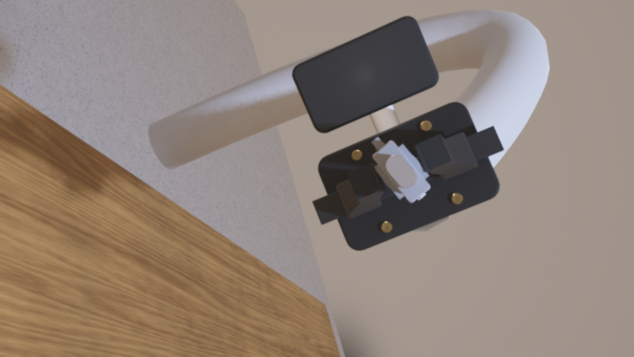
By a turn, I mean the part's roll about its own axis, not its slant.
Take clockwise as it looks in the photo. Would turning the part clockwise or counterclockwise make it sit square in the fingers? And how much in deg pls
clockwise, 16.8°

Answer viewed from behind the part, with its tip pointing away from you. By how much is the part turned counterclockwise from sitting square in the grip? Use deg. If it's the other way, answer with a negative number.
-16.8

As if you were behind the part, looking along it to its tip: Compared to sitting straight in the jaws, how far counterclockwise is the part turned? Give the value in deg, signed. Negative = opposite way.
-16.8

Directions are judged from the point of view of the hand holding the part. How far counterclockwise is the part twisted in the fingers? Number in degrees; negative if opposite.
-16.8
